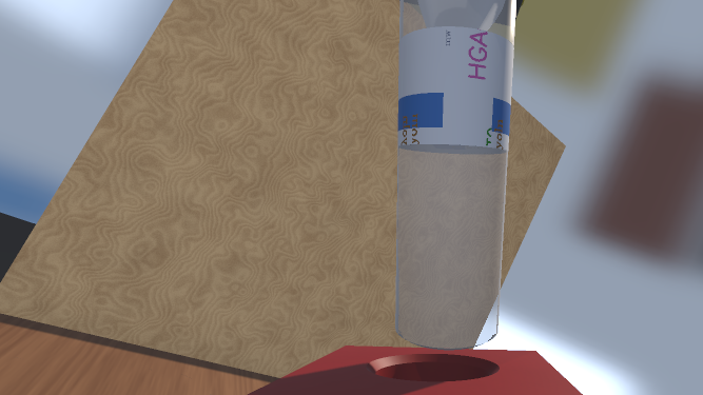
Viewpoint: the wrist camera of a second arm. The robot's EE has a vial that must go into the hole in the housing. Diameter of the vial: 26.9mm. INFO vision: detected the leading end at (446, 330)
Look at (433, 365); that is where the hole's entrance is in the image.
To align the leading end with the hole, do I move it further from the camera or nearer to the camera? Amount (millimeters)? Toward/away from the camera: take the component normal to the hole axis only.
nearer, 2.6 mm
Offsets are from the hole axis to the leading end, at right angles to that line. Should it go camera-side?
Yes.
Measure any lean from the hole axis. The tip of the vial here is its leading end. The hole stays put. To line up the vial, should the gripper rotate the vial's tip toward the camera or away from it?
Rotate the tip 15° toward the camera.
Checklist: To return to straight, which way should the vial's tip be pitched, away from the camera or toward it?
The tip should be pitched 15° toward the camera.
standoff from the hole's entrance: 8.5 mm
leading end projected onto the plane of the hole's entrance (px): (445, 363)
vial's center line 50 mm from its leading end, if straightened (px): (452, 147)
